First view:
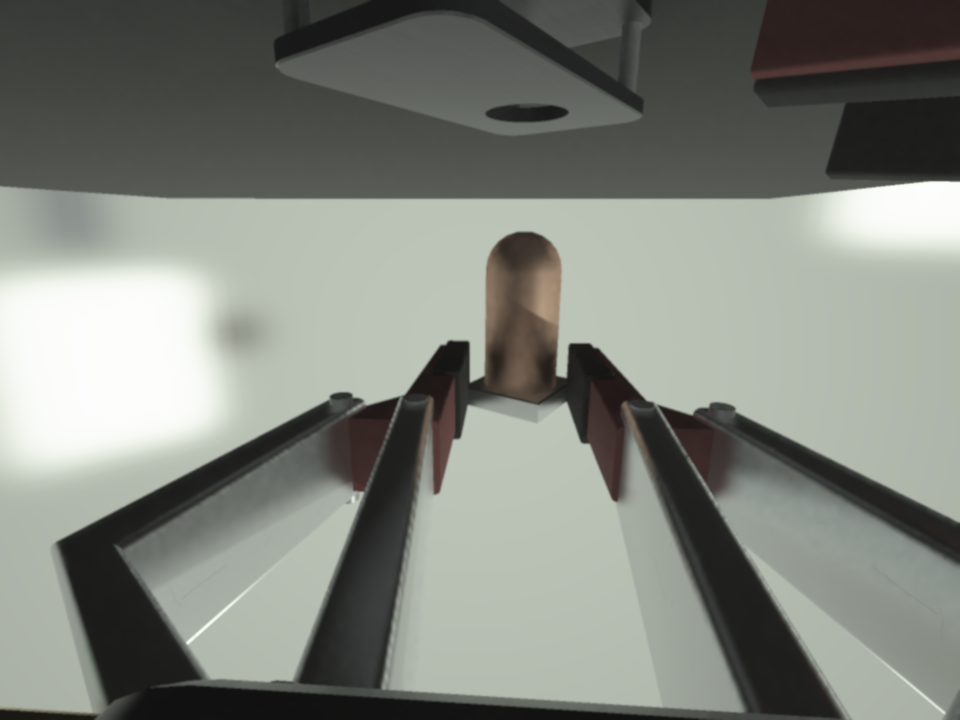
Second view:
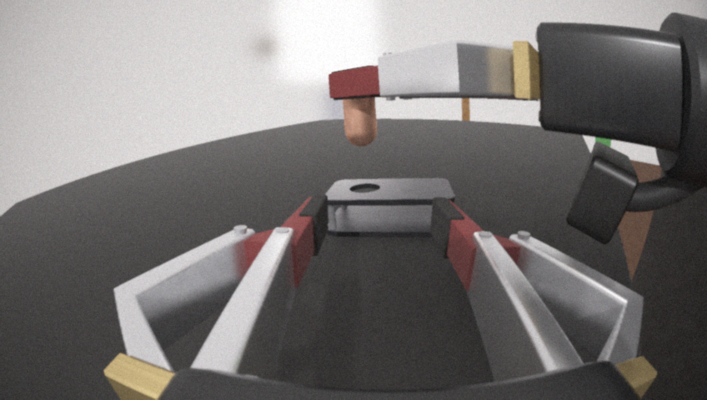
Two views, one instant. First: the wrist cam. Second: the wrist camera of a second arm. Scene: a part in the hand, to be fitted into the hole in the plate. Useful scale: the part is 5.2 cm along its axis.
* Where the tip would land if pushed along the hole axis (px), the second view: [365, 188]
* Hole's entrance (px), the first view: [526, 113]
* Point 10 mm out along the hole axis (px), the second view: [363, 174]
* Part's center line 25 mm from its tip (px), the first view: [522, 317]
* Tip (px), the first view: [524, 231]
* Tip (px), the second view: [362, 145]
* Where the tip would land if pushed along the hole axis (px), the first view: [528, 113]
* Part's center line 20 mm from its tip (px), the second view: [360, 117]
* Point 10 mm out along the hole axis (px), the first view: [525, 153]
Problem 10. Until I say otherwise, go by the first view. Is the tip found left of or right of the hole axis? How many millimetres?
1 mm right
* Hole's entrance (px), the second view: [364, 187]
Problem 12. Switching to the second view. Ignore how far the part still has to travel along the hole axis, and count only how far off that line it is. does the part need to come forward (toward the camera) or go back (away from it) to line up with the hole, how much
back, 1 mm
